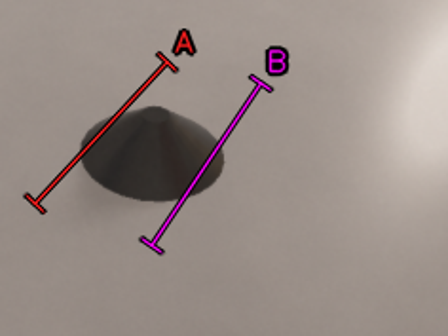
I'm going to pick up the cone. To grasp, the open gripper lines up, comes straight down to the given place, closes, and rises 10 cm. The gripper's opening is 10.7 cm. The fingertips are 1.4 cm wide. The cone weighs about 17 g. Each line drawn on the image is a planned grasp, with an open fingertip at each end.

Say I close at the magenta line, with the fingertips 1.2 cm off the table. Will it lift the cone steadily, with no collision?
No.
